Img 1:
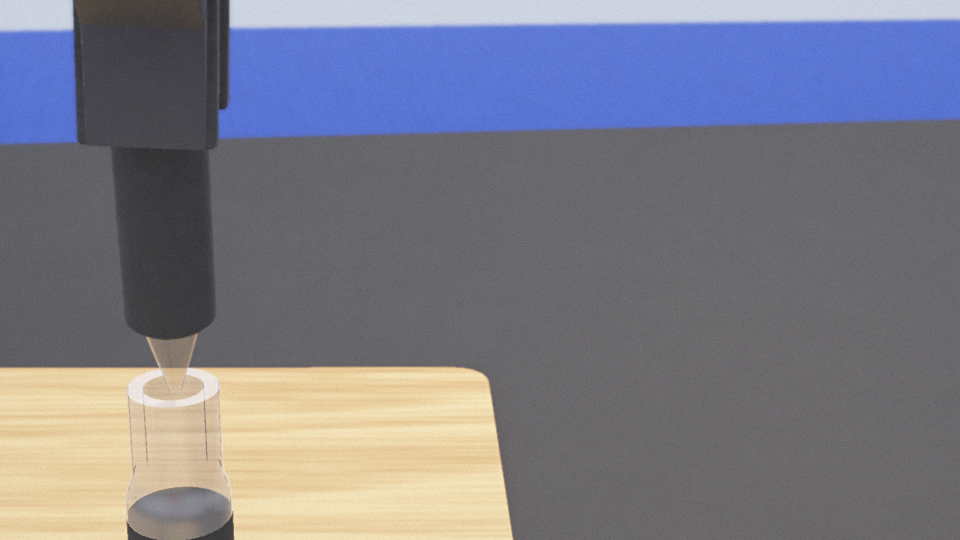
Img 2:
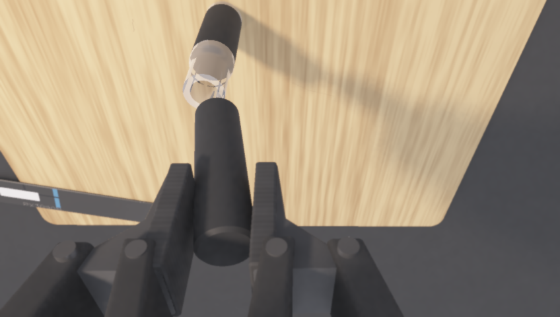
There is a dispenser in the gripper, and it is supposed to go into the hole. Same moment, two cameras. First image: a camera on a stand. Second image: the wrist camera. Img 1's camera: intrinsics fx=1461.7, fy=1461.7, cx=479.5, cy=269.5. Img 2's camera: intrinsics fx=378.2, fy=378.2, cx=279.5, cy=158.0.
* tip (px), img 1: x=175, y=390
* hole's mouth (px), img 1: x=173, y=387
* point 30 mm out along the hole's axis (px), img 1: x=165, y=235
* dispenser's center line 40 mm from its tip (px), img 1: x=163, y=196
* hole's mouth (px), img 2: x=204, y=92
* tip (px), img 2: x=215, y=92
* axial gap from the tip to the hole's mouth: 1.7 mm
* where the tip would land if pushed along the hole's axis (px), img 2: x=216, y=90
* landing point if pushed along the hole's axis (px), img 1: x=176, y=398
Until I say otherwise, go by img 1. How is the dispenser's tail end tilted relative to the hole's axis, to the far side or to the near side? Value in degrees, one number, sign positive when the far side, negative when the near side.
-9
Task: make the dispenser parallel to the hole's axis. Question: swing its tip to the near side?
yes
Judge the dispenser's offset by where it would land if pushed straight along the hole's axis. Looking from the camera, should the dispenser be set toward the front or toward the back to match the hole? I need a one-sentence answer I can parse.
It should be set toward the back.
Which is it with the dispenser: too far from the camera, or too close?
Too close to the camera, 5.1 mm.
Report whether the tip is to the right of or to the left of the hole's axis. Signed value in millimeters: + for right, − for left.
0.4
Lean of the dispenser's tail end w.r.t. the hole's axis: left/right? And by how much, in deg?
left, 1 degree
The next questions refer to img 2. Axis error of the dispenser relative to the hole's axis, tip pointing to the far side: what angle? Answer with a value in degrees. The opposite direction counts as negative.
4
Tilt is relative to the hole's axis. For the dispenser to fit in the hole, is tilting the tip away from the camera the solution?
No
